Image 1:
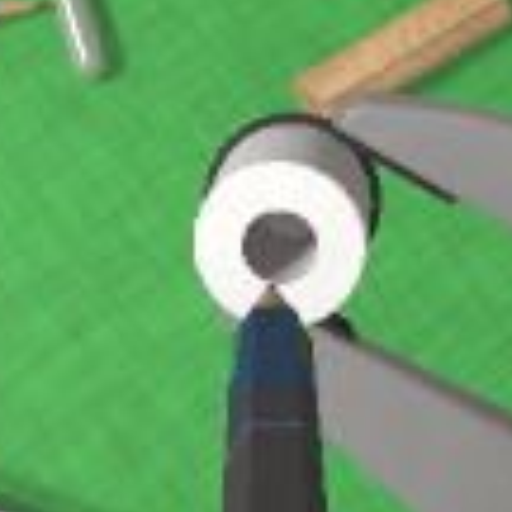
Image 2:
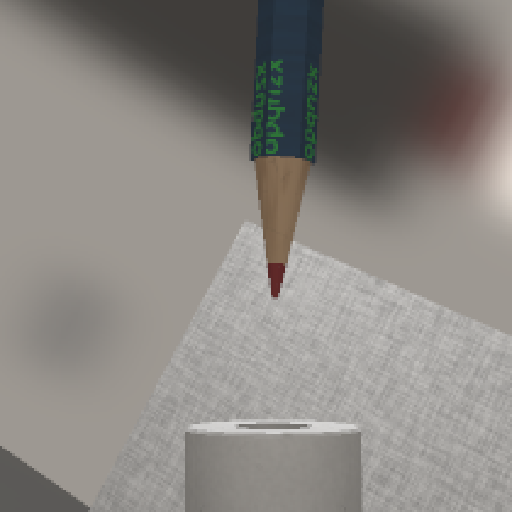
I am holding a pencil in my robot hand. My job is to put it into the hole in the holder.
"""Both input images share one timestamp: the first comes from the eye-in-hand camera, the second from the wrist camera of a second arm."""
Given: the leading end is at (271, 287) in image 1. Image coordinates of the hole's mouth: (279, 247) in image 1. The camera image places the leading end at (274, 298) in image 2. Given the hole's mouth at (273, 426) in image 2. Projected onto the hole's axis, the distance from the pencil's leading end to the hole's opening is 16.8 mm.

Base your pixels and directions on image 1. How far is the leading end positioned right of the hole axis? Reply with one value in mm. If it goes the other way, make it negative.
+0.2
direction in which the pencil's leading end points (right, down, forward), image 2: [-0.06, 1.00, -0.04]
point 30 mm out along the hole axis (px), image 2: (273, 200)
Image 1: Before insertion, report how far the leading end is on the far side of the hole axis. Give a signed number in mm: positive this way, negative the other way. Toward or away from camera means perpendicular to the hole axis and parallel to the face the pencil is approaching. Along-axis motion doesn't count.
-0.2
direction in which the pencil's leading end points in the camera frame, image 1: [-0.03, -0.17, 0.98]
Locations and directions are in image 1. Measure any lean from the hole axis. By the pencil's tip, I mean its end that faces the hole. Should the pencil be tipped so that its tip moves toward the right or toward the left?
Its tip should move toward the right.
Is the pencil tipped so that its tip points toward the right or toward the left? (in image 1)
Its tip points toward the left.
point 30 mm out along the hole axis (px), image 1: (258, 325)
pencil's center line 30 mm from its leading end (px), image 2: (287, 75)
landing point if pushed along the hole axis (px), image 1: (282, 246)
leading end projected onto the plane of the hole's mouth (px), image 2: (275, 426)
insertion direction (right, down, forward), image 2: [0.00, 0.99, -0.12]
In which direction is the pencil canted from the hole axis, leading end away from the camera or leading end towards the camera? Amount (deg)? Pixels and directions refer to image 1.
away, 2 deg
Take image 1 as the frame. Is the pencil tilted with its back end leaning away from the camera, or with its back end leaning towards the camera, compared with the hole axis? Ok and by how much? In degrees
towards, 2 deg
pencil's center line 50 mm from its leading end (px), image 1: (273, 461)
